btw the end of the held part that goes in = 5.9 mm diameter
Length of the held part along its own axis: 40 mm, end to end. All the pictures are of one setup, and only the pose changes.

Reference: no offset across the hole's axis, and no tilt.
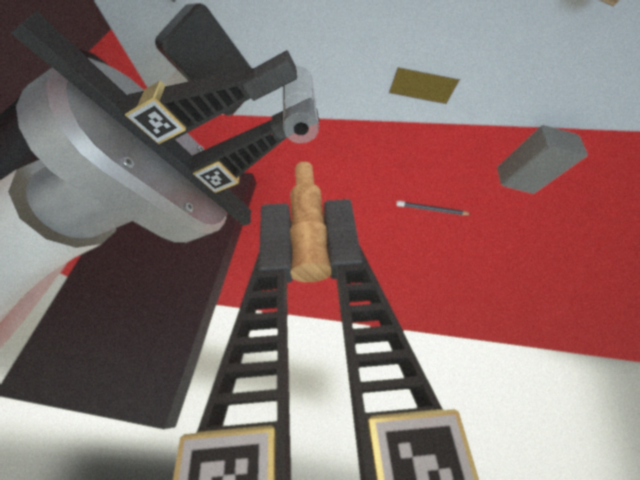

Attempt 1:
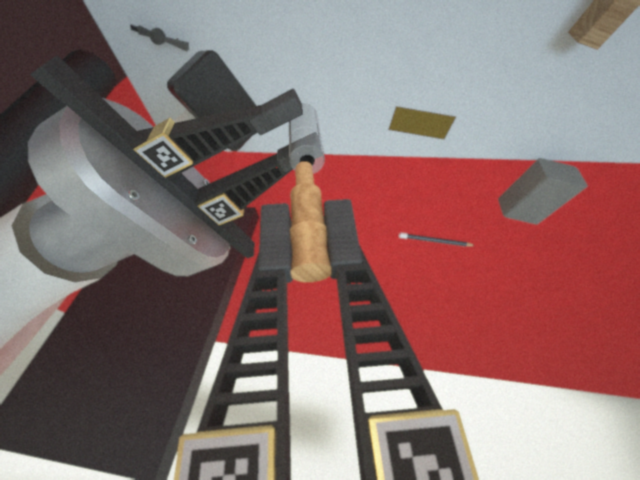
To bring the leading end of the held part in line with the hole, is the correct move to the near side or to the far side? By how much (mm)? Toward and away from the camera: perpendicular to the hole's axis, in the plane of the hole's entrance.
6.0 mm to the far side
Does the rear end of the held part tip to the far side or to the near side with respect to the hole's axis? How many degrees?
7° to the far side

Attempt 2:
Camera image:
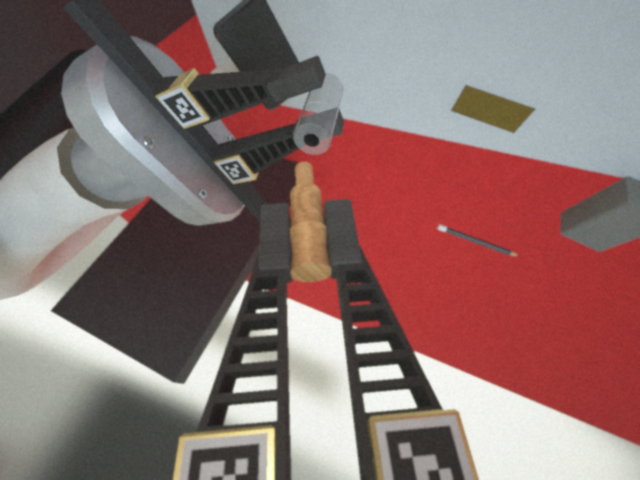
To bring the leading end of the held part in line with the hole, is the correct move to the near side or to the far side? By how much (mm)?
1.3 mm to the near side
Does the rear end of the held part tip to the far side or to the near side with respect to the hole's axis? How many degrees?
5° to the near side

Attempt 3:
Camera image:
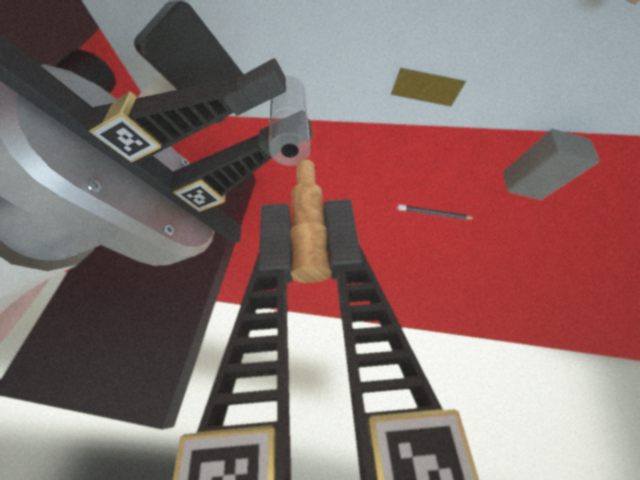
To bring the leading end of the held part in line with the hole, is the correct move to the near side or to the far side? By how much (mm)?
4.3 mm to the near side
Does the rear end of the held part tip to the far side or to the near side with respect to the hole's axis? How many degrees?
2° to the far side

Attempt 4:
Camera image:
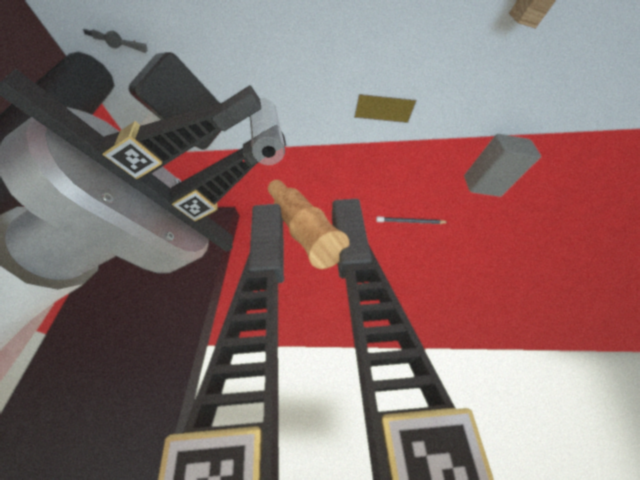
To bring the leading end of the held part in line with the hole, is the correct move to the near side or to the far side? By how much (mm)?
3.4 mm to the far side
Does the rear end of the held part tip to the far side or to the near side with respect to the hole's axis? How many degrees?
15° to the near side

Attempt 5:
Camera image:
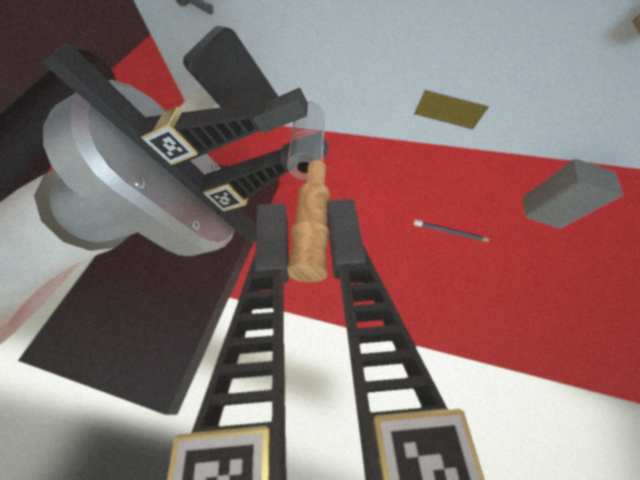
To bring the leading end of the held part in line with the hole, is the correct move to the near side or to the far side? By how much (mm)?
9.5 mm to the far side
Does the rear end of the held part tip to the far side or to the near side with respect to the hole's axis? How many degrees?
2° to the far side

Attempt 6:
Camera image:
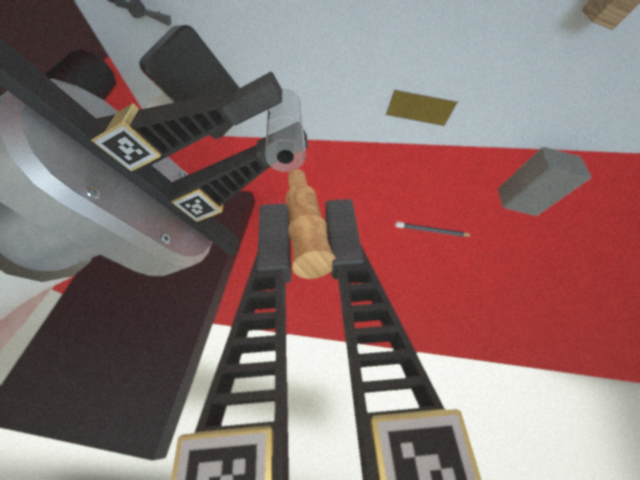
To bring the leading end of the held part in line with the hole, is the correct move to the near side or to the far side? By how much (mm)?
5.8 mm to the near side
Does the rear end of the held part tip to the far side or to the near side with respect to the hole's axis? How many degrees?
7° to the near side

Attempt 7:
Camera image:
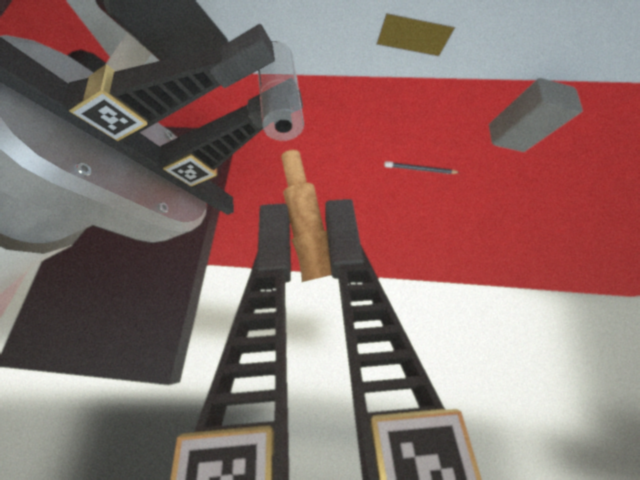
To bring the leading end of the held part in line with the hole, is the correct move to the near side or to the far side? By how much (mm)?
0.5 mm to the near side
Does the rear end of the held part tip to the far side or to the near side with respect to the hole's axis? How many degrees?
15° to the far side
